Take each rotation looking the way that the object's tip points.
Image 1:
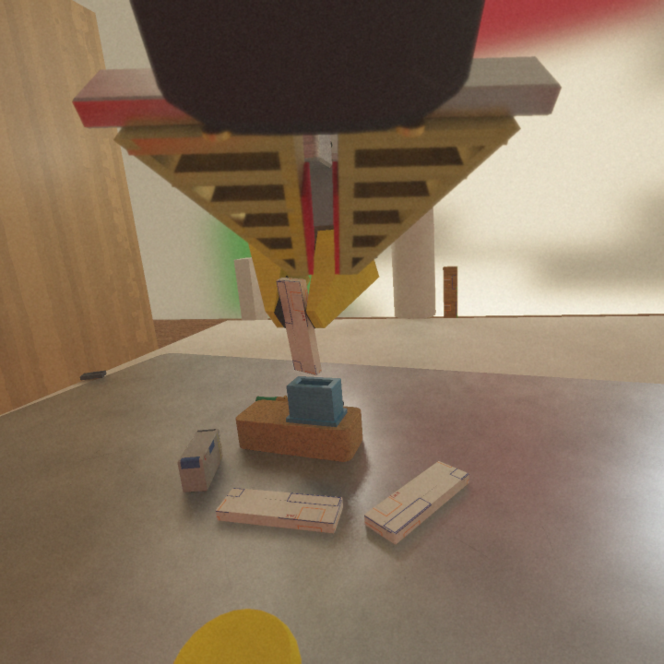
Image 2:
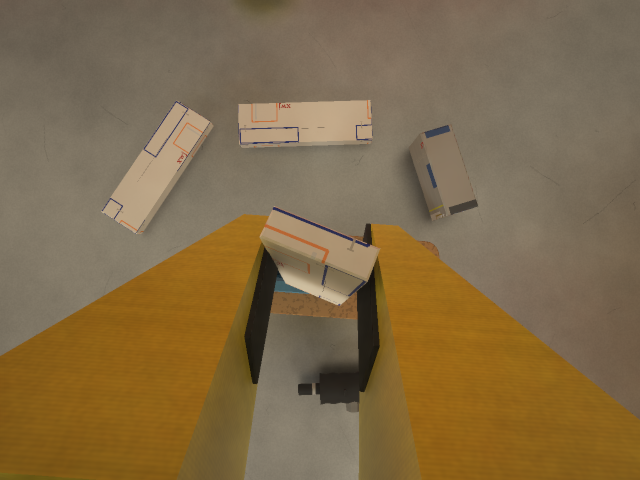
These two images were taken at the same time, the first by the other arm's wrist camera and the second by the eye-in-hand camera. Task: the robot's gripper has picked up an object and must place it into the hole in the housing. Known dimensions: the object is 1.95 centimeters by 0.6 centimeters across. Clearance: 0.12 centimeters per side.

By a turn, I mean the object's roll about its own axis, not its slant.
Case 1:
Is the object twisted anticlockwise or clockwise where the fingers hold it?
clockwise

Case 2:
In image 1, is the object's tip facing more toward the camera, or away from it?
away
